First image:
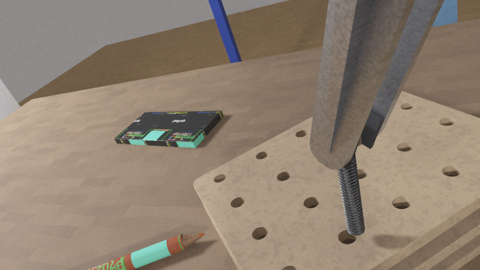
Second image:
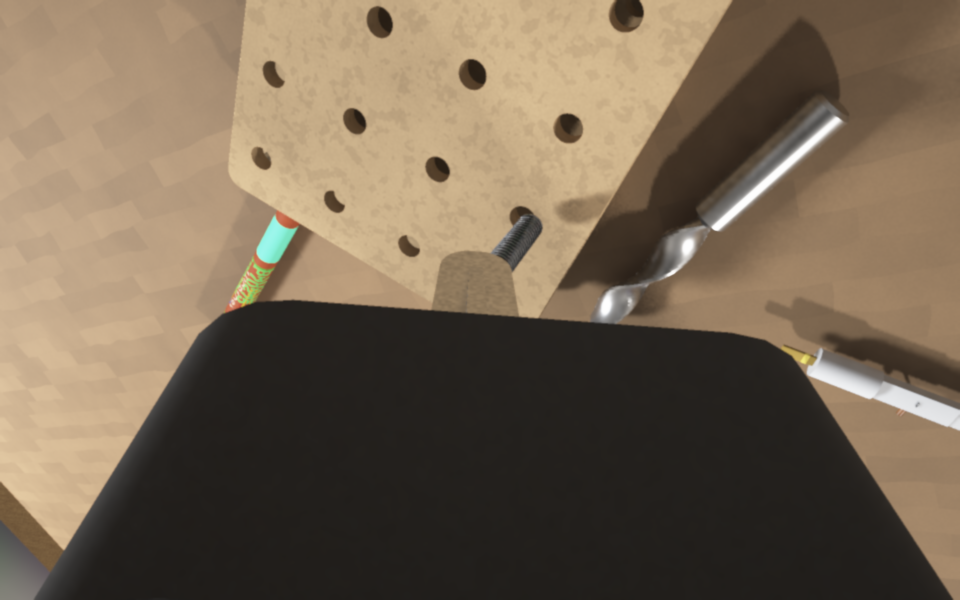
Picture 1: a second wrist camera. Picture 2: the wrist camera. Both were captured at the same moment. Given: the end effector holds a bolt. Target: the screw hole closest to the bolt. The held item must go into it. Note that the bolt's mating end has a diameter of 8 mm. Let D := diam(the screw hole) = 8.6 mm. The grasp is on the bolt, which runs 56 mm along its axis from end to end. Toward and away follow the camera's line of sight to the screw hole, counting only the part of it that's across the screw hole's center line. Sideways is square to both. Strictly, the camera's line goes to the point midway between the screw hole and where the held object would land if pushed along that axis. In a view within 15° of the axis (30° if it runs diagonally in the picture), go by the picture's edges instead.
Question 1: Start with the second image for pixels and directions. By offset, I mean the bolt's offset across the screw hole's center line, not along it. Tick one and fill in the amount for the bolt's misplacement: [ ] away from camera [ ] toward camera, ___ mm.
Toward camera, 4 mm

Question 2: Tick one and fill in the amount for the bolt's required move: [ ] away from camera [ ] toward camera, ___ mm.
Away from camera, 4 mm

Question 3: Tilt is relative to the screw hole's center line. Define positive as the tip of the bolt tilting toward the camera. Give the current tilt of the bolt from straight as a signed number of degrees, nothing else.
-3.6

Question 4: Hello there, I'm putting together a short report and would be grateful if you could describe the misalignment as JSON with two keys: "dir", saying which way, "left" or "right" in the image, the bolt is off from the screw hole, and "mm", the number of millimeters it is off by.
{"dir": "right", "mm": 3}
